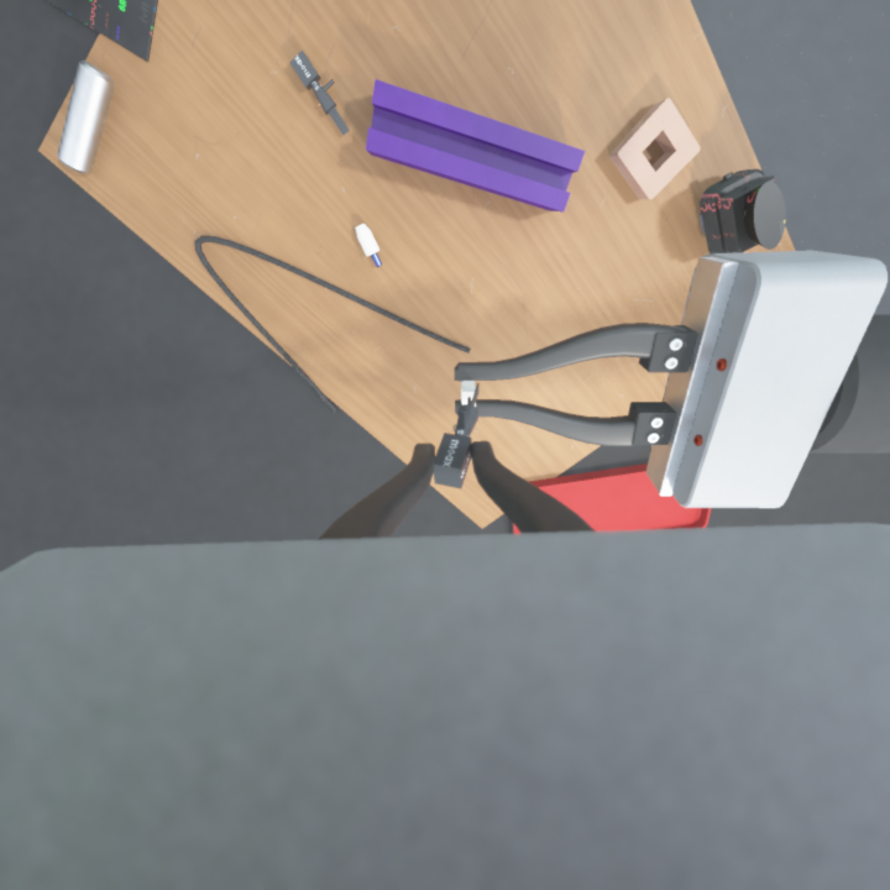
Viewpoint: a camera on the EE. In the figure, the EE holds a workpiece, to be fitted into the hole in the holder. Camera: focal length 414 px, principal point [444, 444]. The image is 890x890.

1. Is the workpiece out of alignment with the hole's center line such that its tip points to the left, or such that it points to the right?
right
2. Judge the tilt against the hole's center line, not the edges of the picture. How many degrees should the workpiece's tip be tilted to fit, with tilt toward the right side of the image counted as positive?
-17.4°
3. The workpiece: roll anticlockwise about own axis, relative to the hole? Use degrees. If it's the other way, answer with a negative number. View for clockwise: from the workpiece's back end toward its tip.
-2.4
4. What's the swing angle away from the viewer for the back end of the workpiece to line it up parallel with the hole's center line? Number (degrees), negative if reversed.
-17.3
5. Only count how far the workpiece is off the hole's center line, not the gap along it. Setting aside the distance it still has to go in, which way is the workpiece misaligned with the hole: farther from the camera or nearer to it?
Nearer
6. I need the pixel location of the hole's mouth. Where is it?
[469, 403]
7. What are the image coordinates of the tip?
[478, 387]
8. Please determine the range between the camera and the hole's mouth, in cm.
18.2 cm
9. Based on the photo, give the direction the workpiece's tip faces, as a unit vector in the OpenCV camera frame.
[0.27, -0.73, 0.62]
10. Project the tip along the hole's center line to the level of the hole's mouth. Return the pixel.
[478, 386]
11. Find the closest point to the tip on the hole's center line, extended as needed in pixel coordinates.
[469, 404]
